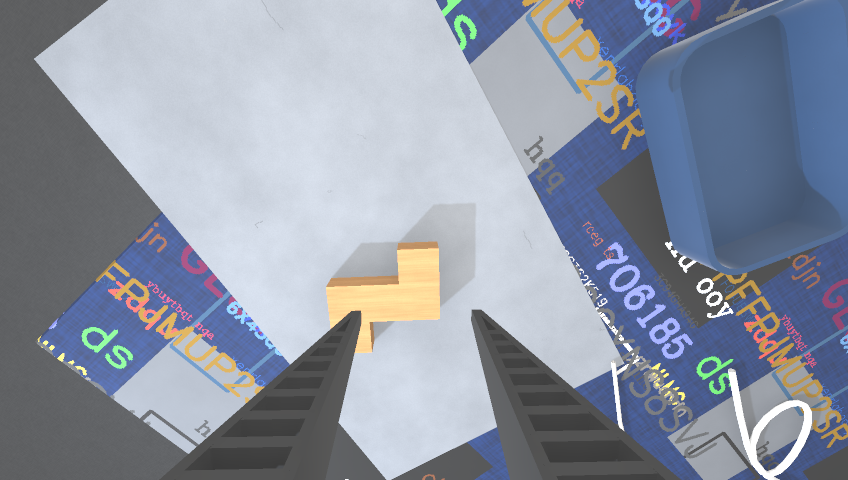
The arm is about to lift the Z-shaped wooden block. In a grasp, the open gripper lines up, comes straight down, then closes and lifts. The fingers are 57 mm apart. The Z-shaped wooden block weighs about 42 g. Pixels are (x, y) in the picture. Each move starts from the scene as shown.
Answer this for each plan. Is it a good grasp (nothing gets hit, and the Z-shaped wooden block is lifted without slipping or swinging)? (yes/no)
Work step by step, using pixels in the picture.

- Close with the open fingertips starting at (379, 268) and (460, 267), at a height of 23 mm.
Way in: clear.
Between the pads: nothing. They close 6 mm short of it.
Answer: no

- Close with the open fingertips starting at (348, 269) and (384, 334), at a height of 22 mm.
Way in: clear.
Between the pads: nothing. They close 4 mm short of it.
Answer: no
